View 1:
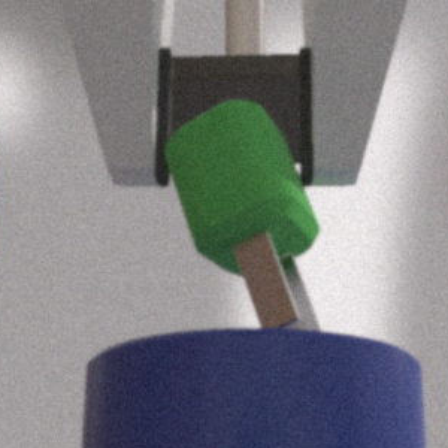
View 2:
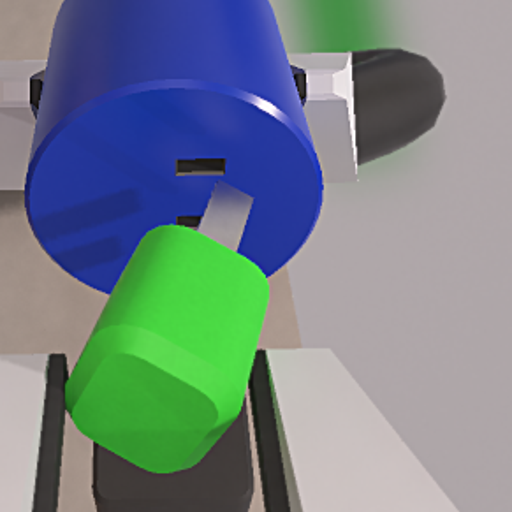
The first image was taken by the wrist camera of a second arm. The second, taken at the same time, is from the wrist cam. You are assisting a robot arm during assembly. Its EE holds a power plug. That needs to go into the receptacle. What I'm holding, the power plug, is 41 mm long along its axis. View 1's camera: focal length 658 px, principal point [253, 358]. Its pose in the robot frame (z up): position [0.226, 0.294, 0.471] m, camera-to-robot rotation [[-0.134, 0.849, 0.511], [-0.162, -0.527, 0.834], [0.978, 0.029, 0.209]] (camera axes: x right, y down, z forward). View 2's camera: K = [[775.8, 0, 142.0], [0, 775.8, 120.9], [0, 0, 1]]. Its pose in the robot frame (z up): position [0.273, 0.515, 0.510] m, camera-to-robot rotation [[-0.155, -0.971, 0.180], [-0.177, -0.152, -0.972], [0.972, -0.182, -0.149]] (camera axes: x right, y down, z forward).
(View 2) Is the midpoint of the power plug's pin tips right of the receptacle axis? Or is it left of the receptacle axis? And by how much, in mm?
3 mm right
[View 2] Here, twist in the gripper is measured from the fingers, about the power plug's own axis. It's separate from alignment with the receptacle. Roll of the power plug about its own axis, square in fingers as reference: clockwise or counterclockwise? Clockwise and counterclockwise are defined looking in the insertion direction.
clockwise
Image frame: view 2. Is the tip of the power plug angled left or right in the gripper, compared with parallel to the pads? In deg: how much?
18° right
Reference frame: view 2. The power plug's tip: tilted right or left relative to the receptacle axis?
right
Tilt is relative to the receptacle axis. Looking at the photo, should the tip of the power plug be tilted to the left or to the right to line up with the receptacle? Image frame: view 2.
To the left.
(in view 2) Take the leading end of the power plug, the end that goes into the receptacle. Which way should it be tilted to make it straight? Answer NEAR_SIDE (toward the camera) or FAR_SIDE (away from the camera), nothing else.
NEAR_SIDE
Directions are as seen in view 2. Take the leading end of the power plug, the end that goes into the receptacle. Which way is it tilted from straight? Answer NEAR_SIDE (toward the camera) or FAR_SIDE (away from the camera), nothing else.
FAR_SIDE
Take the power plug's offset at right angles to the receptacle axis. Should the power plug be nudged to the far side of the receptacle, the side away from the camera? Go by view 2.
Yes
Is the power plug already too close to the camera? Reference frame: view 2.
Yes
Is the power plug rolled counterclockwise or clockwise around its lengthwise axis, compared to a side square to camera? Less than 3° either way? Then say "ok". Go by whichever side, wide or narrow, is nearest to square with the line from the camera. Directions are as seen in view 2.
clockwise
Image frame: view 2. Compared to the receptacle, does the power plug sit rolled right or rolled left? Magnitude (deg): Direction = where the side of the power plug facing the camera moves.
23° right
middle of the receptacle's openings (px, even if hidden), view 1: [281, 372]
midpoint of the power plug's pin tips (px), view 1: [295, 335]
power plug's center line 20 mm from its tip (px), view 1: [258, 234]
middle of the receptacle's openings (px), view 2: [199, 195]
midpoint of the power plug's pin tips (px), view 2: [217, 216]
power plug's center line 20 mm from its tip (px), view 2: [186, 300]
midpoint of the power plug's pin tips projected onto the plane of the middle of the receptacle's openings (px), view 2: [214, 190]
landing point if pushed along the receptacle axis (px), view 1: [296, 374]
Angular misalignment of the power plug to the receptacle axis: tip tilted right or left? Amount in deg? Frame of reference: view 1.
18° right
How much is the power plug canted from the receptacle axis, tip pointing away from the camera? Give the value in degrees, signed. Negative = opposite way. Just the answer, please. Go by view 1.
-4
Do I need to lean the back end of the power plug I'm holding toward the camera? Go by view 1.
Yes.
